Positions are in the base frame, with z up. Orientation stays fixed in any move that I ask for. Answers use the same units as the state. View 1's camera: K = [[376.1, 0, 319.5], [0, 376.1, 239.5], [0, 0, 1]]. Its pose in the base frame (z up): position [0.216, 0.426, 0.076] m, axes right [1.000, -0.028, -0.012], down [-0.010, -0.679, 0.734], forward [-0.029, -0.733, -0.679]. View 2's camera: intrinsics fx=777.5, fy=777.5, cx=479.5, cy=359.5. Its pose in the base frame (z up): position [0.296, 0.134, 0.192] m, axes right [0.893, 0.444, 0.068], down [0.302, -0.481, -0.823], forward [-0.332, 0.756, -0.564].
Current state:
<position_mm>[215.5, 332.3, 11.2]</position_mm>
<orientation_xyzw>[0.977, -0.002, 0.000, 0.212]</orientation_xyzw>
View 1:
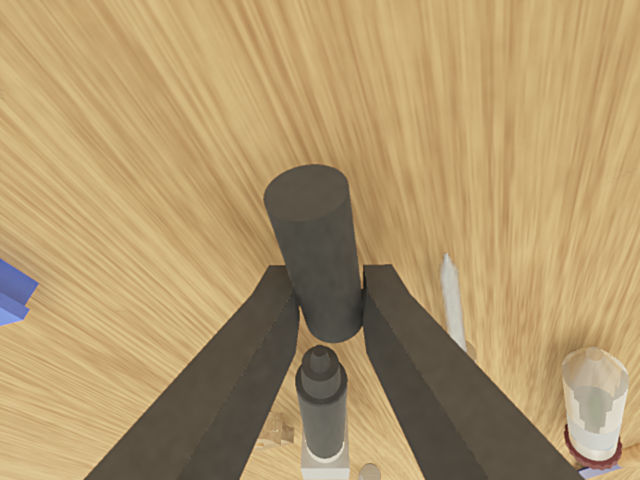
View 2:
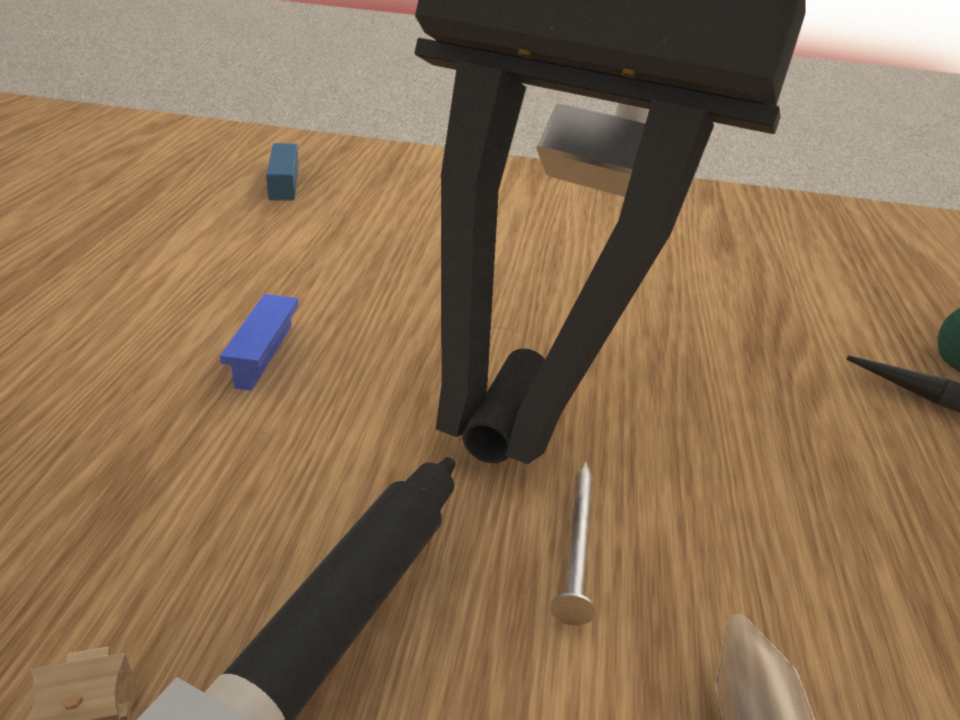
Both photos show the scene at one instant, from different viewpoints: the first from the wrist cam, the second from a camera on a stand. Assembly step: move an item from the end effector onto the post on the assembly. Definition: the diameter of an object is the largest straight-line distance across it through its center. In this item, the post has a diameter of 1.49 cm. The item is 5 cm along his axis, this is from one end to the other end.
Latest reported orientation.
[0.977, -0.002, 0.000, 0.212]
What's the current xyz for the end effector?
[215.5, 332.3, 11.2]
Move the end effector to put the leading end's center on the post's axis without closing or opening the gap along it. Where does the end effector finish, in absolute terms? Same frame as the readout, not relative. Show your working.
Now at [215.5, 332.3, 11.2]
Move by [-5.3, 0.0, 2.3]
x: 215.5 - 5.3 = 210.2
y: 332.3 + 0.0 = 332.3
z: 11.2 + 2.3 = 13.5
=> [210.2, 332.3, 13.5]
